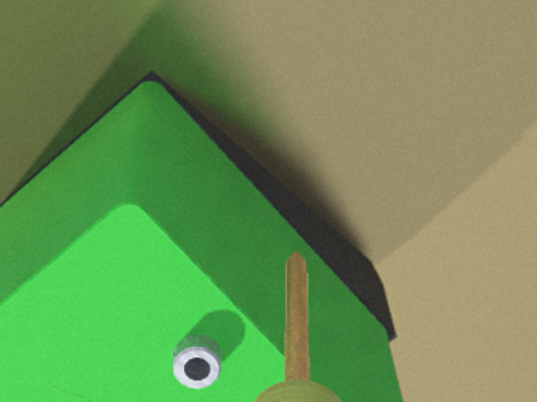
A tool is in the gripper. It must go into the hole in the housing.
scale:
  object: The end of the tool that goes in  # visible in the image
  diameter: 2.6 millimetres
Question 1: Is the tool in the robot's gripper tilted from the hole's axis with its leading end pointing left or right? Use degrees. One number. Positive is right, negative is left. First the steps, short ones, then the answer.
Leading end at (296, 252)
30 mm back along its center line: (297, 371)
If it were straight, that would be at (311, 374)
The difference has a component of 14.0 px left
At about 9.88 px/mm, that's 14.0 / 9.88 = 1.4 mm
Its tail end leans asin(1.4 / 30) = 3° that way, so its leading end points right
Final answer: 3
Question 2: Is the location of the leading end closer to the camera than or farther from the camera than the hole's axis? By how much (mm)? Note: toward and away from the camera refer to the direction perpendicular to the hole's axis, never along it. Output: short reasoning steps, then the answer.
Leading end at (296, 252), hole at (197, 369)
Gap along the axis ≈ 11.8 mm
Pushed straight in, it lands at (291, 215)
Its miss has a component of 150.3 px closer to the camera
Scale that way ≈ 6.56 px/mm
Offset = 150.3 / 6.56 = 22.9 mm
Final answer: Closer, 22.9 mm
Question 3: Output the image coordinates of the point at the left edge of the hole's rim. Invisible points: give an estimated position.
(183, 369)
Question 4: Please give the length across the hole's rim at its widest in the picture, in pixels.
27 px
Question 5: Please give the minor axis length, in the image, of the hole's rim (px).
23 px
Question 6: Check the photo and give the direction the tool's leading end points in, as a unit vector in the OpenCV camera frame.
[0.12, -0.46, 0.88]
